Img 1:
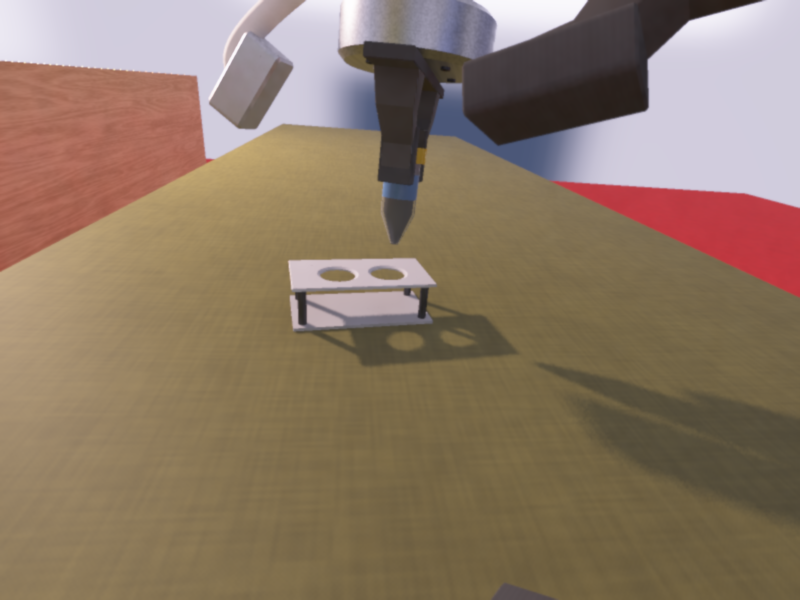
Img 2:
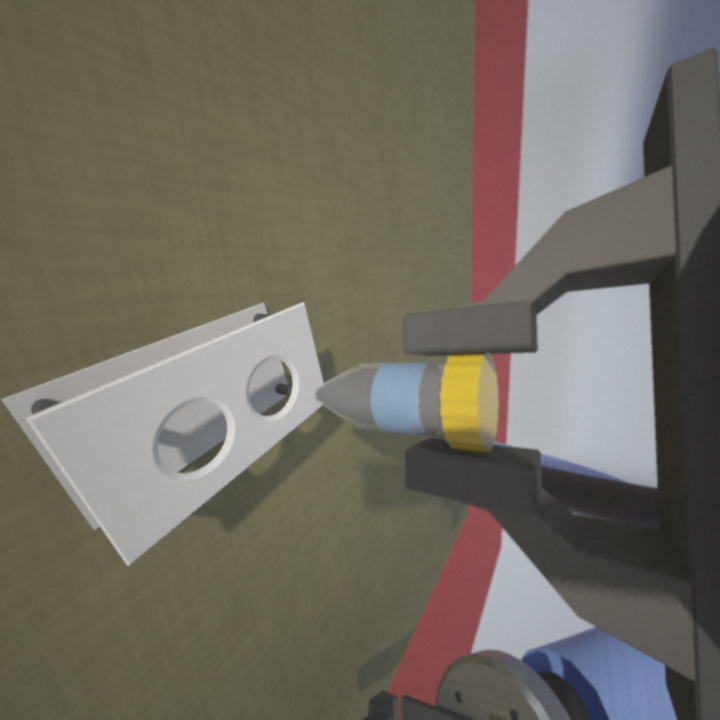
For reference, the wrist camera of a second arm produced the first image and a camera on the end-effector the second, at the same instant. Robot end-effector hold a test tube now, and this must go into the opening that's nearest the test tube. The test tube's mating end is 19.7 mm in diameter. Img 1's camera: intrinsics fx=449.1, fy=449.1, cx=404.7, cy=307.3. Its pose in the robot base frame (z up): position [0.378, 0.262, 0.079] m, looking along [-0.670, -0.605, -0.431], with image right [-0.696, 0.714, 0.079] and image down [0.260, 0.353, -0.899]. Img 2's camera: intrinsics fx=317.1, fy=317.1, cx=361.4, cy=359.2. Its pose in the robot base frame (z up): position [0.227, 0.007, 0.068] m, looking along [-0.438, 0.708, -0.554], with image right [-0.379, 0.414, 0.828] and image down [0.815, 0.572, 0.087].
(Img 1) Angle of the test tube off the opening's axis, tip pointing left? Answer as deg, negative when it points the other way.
2
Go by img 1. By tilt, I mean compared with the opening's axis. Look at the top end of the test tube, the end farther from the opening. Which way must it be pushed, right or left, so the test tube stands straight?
Left
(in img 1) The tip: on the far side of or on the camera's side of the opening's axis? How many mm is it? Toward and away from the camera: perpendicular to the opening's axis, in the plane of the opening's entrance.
0 mm
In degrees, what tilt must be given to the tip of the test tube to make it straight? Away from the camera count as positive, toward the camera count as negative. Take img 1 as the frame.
+6°
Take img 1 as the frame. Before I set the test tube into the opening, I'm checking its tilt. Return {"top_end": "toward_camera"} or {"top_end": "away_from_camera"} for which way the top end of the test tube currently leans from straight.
{"top_end": "away_from_camera"}
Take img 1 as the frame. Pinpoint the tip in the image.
(394, 243)
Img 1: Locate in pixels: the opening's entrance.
(387, 272)
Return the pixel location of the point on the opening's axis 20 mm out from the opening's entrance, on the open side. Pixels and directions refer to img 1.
(390, 241)
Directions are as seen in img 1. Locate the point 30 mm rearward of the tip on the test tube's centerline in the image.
(399, 192)
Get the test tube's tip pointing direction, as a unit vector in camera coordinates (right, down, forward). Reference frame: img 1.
[-0.11, 0.94, 0.33]
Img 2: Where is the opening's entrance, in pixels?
(274, 388)
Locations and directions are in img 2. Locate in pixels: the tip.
(318, 394)
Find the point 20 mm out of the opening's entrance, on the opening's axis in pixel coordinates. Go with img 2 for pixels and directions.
(316, 396)
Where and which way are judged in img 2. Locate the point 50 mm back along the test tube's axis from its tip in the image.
(469, 400)
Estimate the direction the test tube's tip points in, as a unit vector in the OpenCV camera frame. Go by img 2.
[-0.84, 0.03, 0.54]
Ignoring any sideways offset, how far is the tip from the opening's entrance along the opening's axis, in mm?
19 mm
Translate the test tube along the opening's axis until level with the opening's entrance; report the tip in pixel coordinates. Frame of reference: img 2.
(280, 386)
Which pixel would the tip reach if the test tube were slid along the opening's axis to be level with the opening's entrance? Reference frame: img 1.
(392, 272)
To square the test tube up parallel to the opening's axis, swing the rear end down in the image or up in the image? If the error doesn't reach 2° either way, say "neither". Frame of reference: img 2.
down
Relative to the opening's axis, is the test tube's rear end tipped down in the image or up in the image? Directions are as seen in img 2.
up
